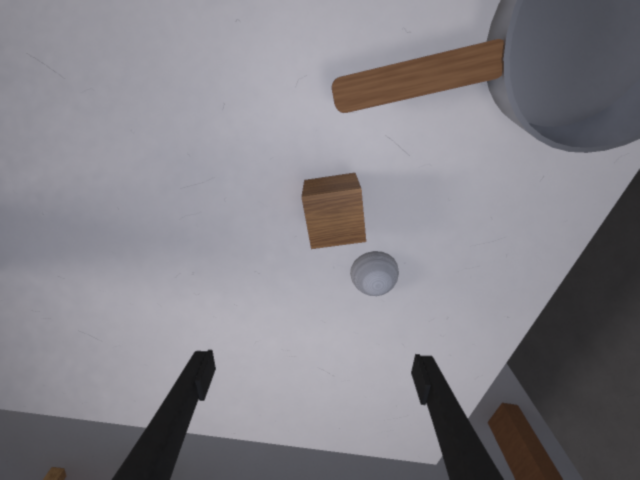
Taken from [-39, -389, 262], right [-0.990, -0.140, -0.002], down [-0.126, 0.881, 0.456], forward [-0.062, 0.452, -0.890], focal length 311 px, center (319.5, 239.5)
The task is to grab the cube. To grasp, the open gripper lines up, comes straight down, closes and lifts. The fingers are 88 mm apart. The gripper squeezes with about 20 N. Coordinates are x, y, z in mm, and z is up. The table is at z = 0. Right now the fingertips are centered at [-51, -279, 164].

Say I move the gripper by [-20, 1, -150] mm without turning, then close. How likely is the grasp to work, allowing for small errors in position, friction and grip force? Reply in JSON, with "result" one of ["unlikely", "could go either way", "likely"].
{"result": "could go either way"}
